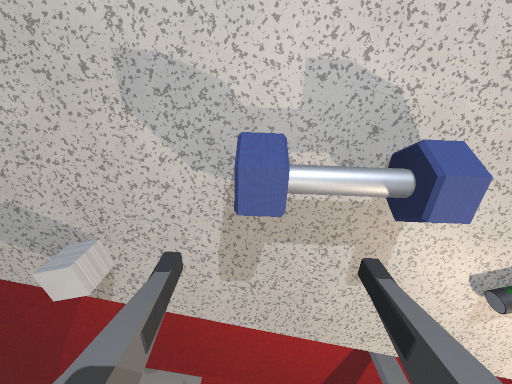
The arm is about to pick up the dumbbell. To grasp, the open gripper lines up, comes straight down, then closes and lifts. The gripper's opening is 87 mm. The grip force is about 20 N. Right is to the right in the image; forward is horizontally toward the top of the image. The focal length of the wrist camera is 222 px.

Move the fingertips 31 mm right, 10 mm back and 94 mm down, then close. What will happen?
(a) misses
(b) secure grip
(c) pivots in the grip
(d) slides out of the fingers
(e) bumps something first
e

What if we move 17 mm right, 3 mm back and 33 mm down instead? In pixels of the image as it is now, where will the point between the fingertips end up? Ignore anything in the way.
(294, 230)

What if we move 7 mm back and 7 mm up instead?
(271, 284)
